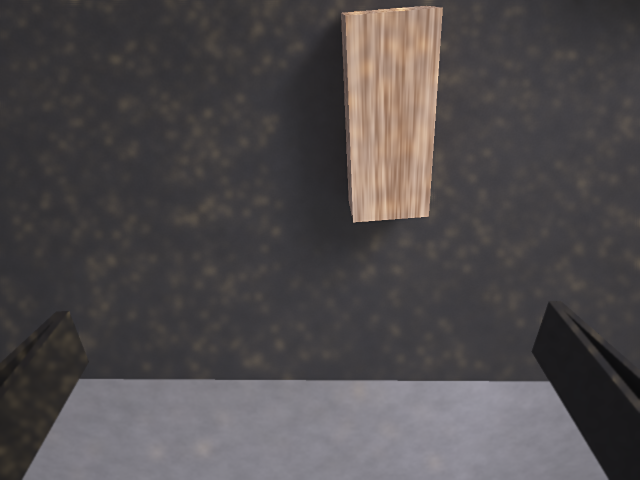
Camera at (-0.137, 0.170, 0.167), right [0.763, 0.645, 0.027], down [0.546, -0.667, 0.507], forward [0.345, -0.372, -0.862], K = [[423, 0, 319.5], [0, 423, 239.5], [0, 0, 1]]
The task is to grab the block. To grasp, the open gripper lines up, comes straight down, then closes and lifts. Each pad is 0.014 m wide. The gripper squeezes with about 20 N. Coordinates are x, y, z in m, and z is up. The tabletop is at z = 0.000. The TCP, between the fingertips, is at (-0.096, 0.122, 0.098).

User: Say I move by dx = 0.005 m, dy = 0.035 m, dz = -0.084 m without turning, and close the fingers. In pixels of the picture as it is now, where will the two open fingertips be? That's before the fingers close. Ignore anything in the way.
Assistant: (245, 121) and (518, 118)

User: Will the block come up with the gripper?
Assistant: Yes
